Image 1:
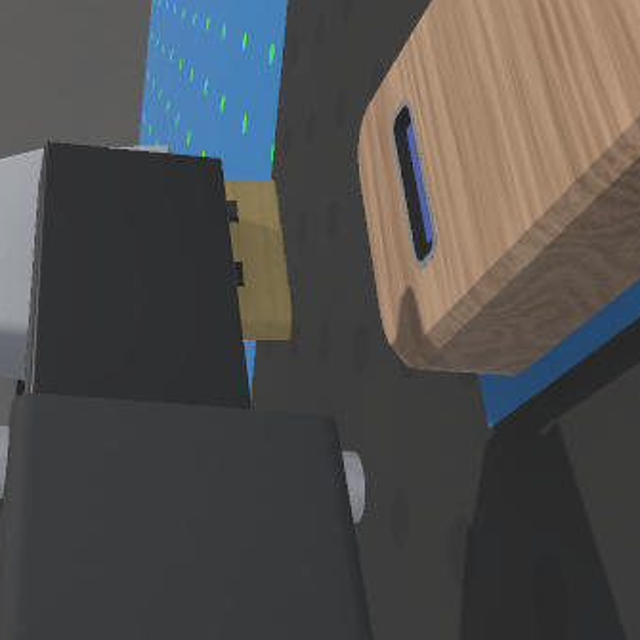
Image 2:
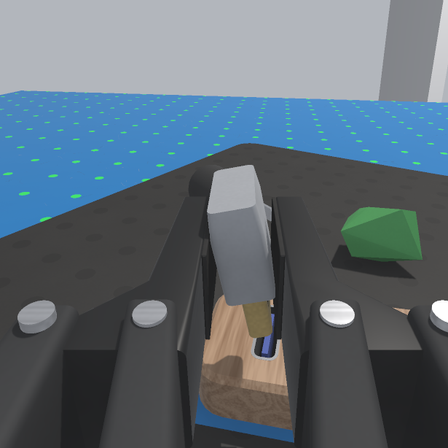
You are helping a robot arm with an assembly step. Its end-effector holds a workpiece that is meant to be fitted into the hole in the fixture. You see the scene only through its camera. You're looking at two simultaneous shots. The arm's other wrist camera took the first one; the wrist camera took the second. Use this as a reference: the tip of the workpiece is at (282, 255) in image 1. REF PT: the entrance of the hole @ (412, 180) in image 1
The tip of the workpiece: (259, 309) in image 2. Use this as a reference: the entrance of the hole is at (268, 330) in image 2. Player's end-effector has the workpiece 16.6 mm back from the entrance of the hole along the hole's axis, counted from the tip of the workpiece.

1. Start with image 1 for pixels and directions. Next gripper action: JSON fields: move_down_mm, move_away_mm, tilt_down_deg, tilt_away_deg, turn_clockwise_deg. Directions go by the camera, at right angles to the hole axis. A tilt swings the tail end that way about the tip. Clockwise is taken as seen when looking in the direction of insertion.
{"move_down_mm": -9.6, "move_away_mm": 3.6, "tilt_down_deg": -5, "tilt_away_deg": -10, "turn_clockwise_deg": 11}

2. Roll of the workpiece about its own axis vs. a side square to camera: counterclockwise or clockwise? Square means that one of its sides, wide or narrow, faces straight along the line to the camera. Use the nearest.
Counterclockwise
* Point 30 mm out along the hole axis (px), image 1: (165, 159)
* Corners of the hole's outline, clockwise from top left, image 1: (407, 100), (435, 245), (417, 266), (392, 123)
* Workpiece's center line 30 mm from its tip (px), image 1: (17, 259)
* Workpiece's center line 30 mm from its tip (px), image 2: (235, 200)
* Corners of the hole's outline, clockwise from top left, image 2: (263, 305), (282, 308), (274, 358), (252, 355)
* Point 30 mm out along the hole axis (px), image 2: (271, 240)
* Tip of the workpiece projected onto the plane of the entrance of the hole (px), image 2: (258, 358)
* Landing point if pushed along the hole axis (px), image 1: (424, 266)

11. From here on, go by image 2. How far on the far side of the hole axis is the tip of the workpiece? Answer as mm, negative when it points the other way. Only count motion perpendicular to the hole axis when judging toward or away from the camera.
-9.9
